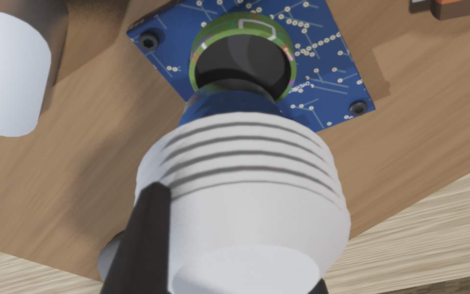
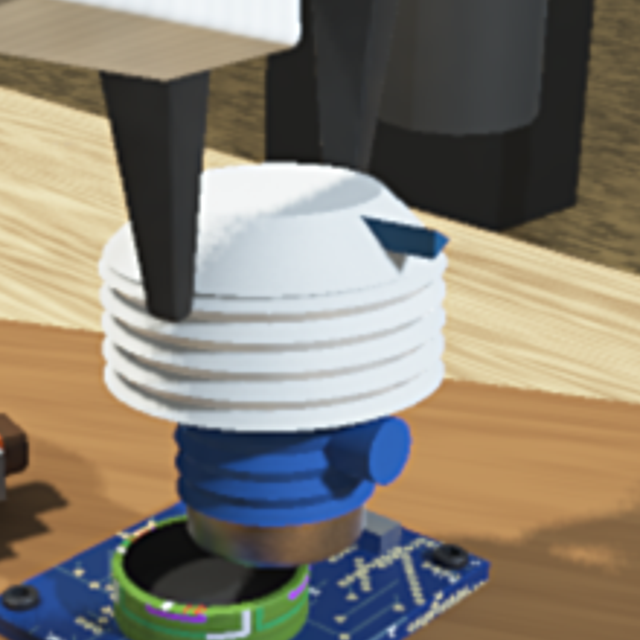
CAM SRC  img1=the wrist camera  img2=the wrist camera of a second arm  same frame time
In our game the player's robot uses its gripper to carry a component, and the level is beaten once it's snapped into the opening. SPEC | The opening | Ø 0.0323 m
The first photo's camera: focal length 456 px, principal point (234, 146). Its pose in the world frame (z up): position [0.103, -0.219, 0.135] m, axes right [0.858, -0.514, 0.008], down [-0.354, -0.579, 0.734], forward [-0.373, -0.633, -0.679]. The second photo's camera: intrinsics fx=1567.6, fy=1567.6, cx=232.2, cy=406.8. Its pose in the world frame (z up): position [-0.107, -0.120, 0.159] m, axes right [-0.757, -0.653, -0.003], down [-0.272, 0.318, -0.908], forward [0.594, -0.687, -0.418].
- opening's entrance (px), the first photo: (242, 75)
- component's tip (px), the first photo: (229, 113)
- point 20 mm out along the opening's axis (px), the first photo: (244, 117)
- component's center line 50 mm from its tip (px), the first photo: (242, 241)
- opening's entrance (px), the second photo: (210, 559)
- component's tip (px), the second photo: (275, 528)
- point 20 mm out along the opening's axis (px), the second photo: (209, 460)
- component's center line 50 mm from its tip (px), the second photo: (271, 258)
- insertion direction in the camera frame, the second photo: [0.00, 0.91, 0.42]
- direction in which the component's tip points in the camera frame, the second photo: [0.02, 0.93, 0.36]
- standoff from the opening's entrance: 6.8 mm
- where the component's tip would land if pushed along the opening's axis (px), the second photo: (275, 561)
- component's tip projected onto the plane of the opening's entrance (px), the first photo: (229, 100)

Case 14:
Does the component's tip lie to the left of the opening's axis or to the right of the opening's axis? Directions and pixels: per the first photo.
left

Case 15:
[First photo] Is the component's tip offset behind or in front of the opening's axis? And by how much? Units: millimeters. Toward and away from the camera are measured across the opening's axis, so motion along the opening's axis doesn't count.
behind, 10.8 mm

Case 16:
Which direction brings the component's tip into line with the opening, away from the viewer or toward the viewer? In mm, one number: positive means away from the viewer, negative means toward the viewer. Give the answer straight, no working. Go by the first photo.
-10.8

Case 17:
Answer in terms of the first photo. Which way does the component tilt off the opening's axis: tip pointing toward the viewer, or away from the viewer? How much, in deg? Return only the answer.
0.0°

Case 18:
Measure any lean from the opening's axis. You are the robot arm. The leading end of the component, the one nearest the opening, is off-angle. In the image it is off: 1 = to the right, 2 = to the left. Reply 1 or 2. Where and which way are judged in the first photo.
2

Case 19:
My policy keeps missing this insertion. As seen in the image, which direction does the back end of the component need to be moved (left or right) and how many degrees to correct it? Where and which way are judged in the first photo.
Left, 3.6 degrees

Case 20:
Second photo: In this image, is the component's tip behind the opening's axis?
no
